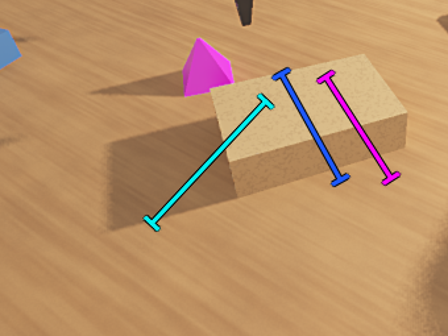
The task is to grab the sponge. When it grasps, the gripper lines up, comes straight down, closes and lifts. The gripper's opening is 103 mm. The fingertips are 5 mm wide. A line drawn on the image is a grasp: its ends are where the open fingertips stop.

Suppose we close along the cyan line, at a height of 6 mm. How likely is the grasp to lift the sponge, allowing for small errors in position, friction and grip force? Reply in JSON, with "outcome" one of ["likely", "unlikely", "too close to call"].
{"outcome": "unlikely"}
